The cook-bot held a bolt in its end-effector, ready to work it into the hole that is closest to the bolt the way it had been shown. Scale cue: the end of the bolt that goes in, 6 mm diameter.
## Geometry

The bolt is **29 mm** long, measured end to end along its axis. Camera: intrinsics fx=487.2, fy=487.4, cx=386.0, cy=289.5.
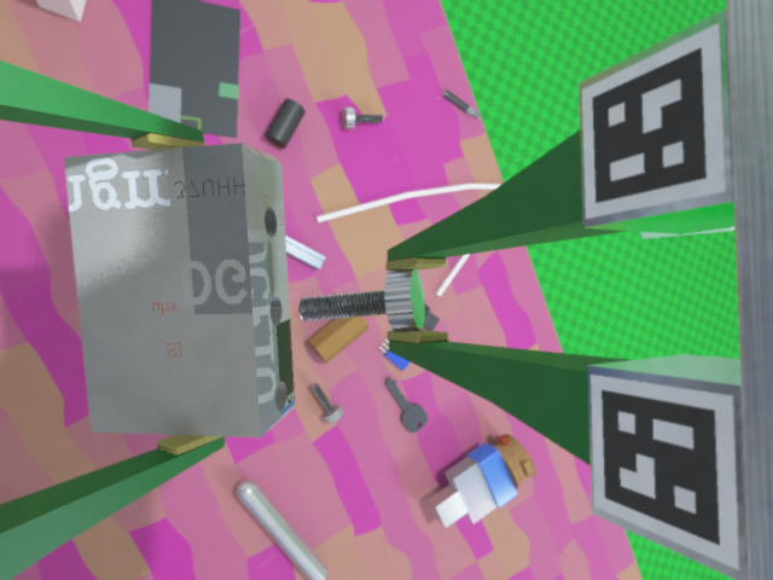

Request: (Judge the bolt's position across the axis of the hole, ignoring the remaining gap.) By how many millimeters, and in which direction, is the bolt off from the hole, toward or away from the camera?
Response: 1.9 mm toward the camera
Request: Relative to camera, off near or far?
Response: Near
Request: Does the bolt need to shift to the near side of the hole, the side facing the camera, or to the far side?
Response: far
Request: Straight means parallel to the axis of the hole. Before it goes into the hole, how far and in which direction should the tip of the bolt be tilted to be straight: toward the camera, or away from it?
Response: 6° toward the camera
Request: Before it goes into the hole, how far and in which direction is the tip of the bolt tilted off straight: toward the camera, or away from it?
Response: 6° away from the camera
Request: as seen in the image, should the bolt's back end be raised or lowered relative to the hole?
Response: it should be lowered.
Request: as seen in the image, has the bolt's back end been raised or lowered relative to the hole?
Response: it's been raised.
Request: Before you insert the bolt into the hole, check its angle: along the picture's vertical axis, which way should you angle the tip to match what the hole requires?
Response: Up
